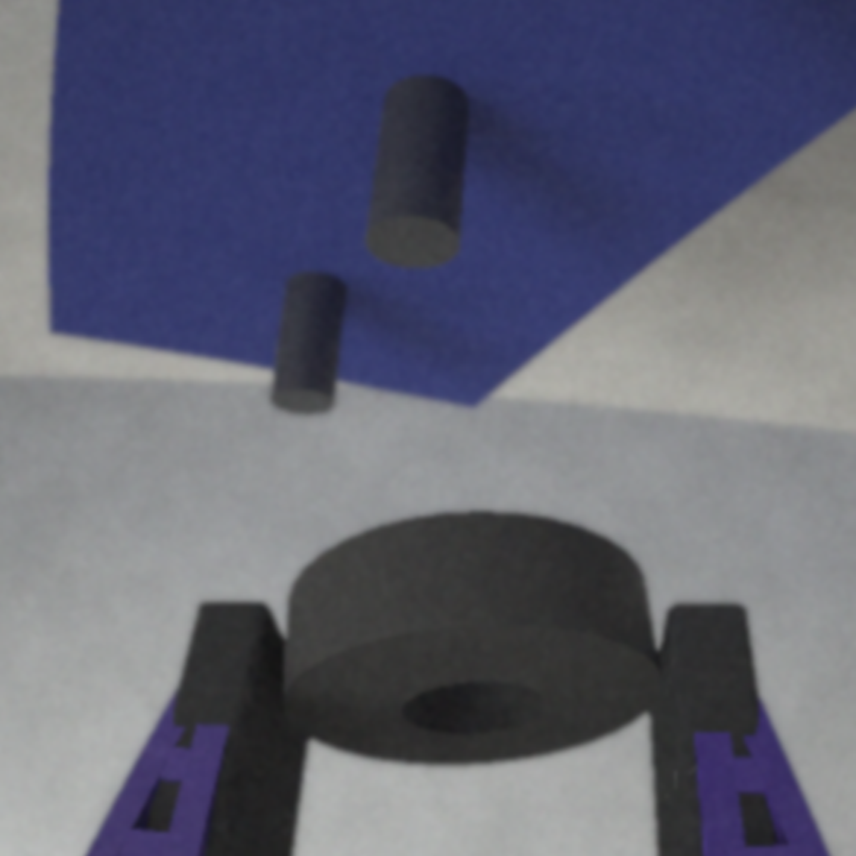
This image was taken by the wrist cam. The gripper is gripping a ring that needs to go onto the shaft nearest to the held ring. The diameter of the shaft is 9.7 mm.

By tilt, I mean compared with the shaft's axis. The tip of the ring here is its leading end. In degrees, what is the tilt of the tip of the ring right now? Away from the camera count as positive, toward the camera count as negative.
+18°
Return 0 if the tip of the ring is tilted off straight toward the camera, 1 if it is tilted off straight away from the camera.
1
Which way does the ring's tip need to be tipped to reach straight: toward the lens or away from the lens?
Toward the lens, by 18°.
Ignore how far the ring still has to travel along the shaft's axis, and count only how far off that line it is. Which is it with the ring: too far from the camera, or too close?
Too far from the camera, 9.1 mm.
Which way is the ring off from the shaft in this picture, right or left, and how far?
Right, 7.2 mm
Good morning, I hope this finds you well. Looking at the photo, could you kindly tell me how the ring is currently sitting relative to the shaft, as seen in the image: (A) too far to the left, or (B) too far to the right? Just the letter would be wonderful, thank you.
B
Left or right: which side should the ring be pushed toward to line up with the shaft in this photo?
left
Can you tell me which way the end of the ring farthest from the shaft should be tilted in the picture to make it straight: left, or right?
Left
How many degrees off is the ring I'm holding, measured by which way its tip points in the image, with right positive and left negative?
-3°
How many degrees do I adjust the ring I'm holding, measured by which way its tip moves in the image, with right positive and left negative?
3°
